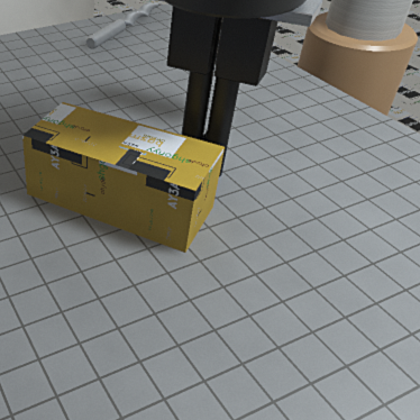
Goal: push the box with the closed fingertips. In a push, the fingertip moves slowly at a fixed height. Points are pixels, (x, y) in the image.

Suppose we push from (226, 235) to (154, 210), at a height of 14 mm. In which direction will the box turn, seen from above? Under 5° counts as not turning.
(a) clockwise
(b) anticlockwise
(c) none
a
